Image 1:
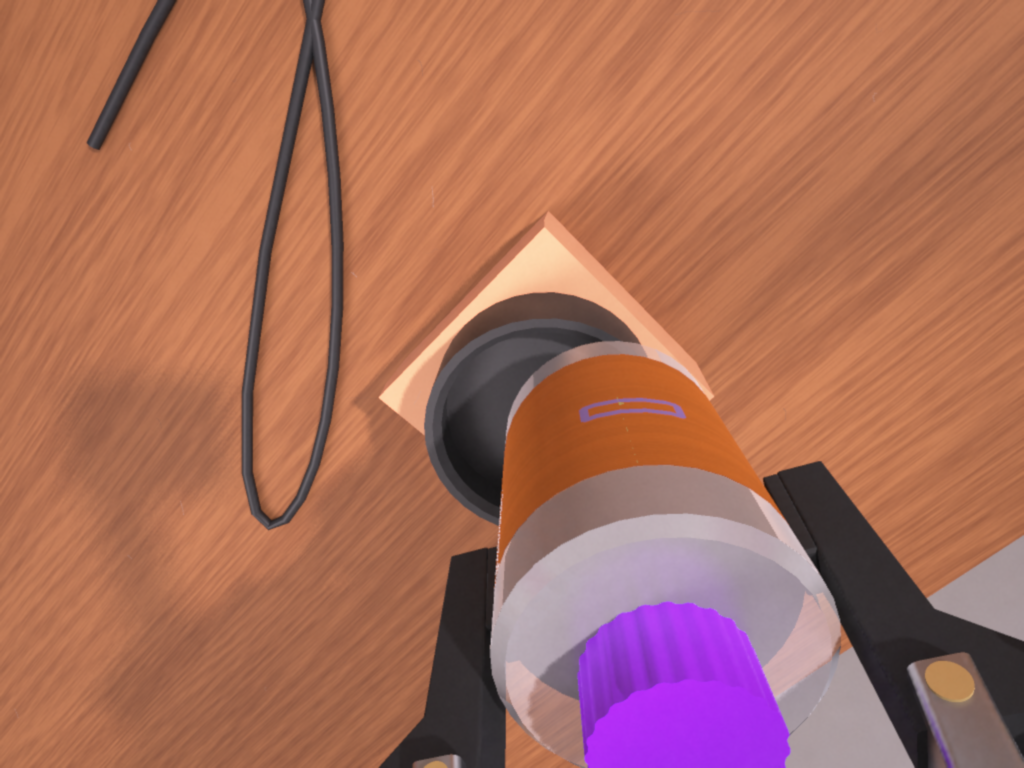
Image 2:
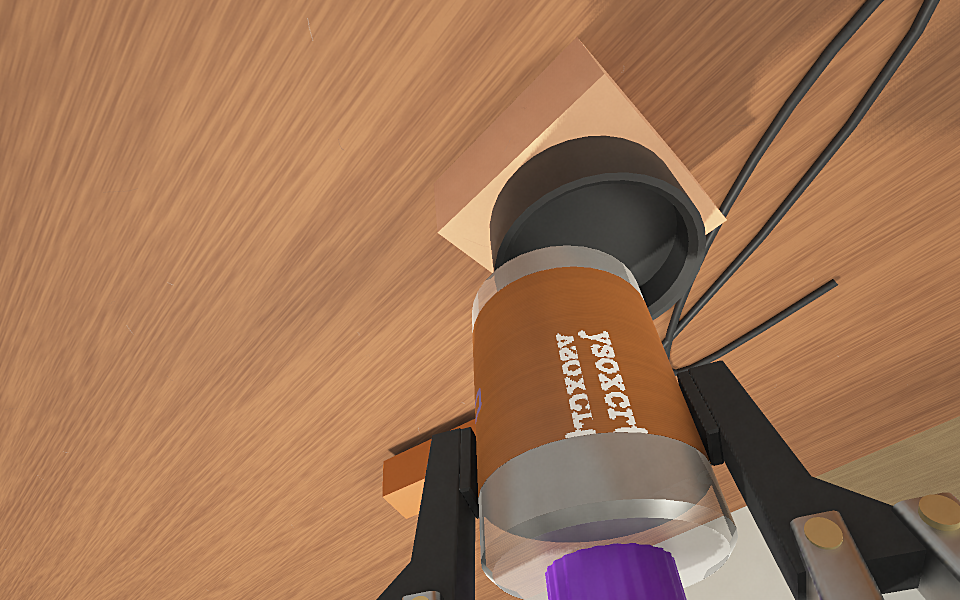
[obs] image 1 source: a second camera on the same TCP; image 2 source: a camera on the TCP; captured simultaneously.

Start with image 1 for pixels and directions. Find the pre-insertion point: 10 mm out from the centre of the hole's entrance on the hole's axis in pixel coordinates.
(545, 455)

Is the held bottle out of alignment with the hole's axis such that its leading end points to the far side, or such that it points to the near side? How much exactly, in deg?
1° to the far side

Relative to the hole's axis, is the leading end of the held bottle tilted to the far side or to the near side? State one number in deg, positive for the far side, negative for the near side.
1

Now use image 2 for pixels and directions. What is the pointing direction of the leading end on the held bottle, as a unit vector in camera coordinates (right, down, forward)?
[-0.04, -0.68, 0.73]

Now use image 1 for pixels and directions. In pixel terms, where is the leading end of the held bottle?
(607, 434)

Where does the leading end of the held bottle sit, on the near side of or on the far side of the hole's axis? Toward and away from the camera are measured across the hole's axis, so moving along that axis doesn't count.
near side

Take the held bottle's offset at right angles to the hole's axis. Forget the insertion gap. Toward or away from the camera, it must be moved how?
Away from the camera

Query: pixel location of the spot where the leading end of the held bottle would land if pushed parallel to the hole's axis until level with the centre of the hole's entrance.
(603, 414)

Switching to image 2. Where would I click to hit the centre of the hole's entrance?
(598, 268)

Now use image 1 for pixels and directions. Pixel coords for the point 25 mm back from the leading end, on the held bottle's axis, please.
(621, 492)

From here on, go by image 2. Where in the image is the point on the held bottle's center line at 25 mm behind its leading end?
(568, 378)

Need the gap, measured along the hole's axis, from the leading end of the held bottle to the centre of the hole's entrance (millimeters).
9.9

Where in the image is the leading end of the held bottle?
(554, 307)

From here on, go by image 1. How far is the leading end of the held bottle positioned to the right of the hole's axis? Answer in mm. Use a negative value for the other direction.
14.8

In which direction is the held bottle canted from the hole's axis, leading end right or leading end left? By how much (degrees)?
1° left

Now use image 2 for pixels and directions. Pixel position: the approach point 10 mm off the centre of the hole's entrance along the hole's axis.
(607, 290)

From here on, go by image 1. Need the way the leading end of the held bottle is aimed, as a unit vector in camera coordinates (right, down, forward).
[0.03, -0.38, 0.92]

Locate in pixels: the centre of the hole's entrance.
(545, 434)

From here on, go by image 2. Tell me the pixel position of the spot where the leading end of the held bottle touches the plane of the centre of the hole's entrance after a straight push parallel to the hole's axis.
(548, 285)

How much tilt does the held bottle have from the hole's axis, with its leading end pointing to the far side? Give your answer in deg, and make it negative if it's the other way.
-1

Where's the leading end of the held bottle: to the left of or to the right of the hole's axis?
left

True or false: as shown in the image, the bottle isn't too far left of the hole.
False
